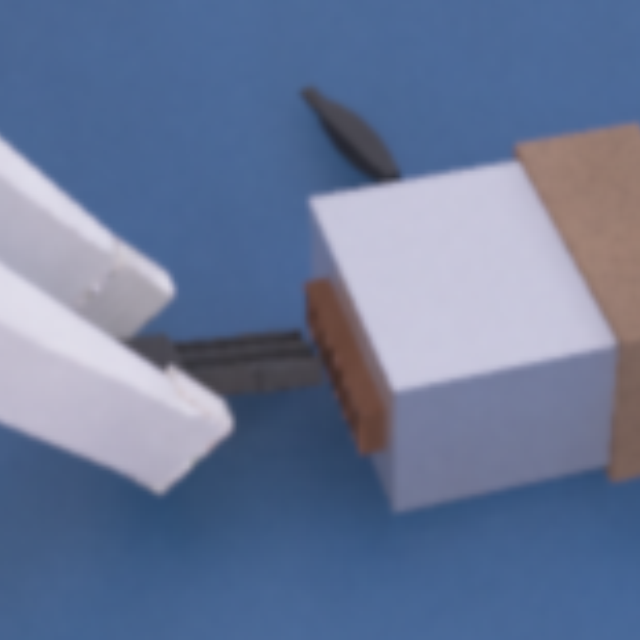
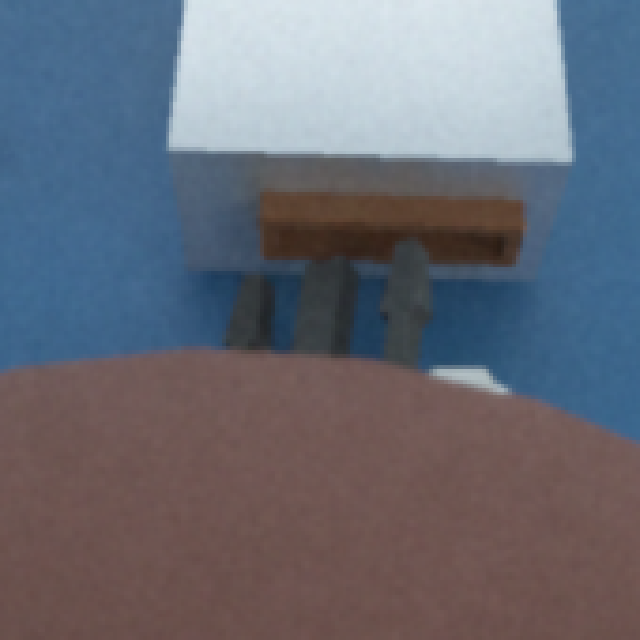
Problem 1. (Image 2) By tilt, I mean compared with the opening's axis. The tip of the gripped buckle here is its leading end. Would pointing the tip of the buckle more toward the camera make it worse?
No
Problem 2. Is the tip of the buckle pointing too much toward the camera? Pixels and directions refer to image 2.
No
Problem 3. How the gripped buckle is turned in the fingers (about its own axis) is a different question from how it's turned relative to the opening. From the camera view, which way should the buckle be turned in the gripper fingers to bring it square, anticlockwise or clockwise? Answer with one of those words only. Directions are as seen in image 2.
clockwise
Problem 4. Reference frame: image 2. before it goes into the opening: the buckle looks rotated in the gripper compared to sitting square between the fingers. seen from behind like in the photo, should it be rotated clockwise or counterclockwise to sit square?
clockwise
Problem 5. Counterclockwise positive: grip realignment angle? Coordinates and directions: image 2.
-27°
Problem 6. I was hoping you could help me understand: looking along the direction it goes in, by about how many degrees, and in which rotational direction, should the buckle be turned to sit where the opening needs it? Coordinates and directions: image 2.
30° clockwise
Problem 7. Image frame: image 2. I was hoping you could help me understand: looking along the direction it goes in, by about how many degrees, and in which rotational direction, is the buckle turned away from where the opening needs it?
30° counterclockwise
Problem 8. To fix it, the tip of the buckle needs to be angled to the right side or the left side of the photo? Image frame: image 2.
It needs to be angled to the left side.
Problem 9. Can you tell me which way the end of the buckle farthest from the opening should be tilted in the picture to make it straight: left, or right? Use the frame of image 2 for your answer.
Right
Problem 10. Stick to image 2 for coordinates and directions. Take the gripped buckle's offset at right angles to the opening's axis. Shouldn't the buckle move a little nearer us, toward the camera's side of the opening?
Yes
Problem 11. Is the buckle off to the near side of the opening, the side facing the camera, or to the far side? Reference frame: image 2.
far
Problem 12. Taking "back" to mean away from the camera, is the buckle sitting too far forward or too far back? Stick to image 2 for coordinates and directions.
too far back
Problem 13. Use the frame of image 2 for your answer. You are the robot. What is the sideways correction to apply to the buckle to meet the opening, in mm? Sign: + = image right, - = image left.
+9.0 mm
